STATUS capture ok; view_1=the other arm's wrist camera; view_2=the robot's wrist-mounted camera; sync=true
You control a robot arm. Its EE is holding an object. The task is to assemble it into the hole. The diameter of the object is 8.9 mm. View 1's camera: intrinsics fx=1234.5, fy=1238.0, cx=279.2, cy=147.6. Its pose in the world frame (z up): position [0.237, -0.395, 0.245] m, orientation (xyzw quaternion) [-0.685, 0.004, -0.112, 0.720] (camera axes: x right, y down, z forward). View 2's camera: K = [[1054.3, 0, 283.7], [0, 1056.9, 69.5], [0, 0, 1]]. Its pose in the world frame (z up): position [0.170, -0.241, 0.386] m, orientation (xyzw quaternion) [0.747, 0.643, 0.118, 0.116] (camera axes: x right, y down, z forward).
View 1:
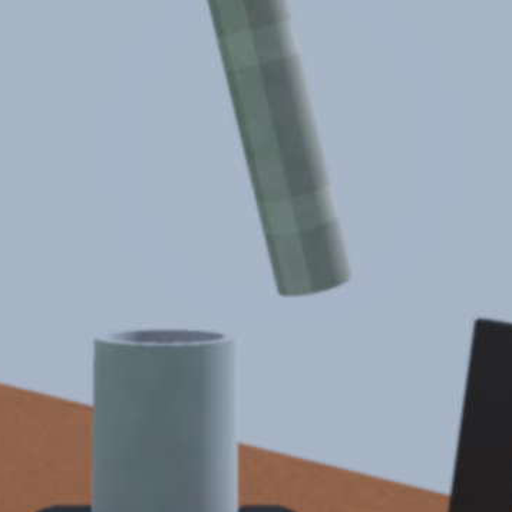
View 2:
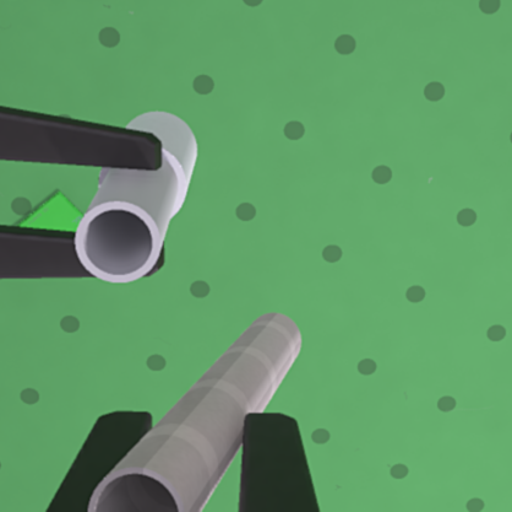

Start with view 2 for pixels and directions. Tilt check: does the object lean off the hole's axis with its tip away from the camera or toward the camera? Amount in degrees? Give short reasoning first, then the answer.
If it were straight, the object would be seen about 25° from end-on
It's seen about 14° from end-on
Its back end leans 25 - 14 = 11° toward the camera, so its tip points away from the camera
Answer: 11° away
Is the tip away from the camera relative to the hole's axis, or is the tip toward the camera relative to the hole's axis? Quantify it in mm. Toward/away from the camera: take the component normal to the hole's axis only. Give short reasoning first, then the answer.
View 2: tip at (273, 340), hole at (118, 242)
View 1: tip at (314, 284), hole at (166, 336)
Let g be the gap along the axis, d the offset away from view 2's camera, and s the offset to the right in view 2
s ≈ 27.7 mm
In view 2 it looks 4.9 mm out along the axis: 0.37 g + 0.91 d - 0.2 s = 4.9
In view 1 it looks 5.9 mm out along the axis: 0.99 g - 0.03 d + 0.11 s = 5.9
Solving: g = 3.2 mm, d = 10.2 mm
Answer: 10.2 mm away
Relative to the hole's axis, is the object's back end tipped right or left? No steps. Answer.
left
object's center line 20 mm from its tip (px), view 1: (275, 117)
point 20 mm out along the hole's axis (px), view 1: (168, 127)
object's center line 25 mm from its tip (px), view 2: (246, 376)
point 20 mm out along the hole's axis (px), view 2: (97, 291)
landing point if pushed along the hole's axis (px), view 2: (274, 331)
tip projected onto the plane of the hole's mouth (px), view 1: (314, 312)
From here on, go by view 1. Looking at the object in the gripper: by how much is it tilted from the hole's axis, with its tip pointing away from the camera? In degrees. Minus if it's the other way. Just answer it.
+9
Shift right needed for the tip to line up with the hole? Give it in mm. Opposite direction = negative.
-15.6
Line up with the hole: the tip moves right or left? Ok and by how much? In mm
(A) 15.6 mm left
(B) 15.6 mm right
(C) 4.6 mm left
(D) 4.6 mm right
A
